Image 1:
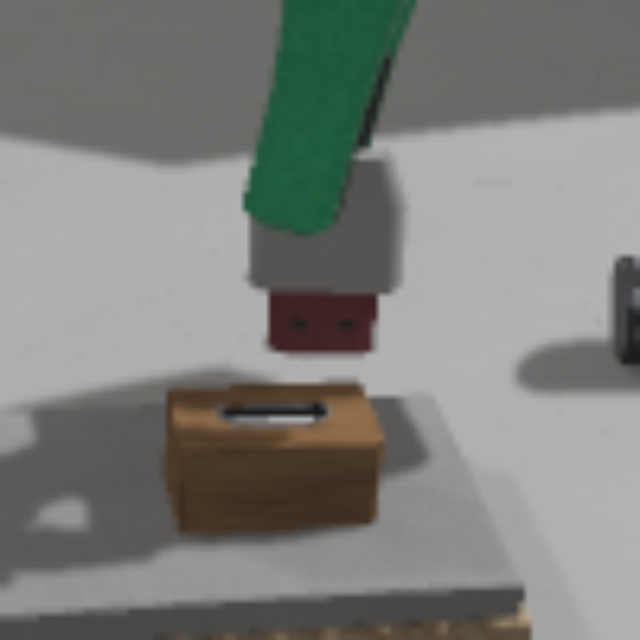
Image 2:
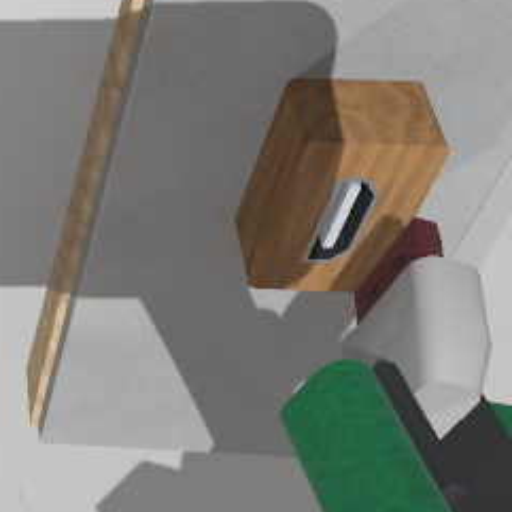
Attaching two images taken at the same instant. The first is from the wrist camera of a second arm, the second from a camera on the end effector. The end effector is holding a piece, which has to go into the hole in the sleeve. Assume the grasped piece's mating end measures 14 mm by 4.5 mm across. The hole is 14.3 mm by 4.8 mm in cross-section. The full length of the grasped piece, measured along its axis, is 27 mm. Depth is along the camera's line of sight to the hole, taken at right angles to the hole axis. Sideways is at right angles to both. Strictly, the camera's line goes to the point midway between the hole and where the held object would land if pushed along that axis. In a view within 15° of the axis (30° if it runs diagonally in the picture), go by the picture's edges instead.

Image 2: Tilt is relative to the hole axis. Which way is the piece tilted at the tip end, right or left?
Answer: Right
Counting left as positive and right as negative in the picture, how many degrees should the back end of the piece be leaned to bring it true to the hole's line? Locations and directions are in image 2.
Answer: -7°
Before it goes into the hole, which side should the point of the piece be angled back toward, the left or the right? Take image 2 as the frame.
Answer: It should be angled back toward the left.
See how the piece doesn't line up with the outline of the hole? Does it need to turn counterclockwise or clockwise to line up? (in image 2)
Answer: counterclockwise
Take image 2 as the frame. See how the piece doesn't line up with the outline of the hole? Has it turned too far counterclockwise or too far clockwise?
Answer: clockwise
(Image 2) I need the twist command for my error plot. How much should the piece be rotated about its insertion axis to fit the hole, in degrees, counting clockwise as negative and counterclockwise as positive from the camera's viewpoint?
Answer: 9°
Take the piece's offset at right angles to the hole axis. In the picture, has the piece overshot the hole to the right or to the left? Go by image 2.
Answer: It has overshot to the right.
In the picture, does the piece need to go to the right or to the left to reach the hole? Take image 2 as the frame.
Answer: It needs to go to the left.
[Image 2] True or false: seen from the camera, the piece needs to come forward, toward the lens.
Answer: False
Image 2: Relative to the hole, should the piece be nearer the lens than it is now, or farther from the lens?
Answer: Farther
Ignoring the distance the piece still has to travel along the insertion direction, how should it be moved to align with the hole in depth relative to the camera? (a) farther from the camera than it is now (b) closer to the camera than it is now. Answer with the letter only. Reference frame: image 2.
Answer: a
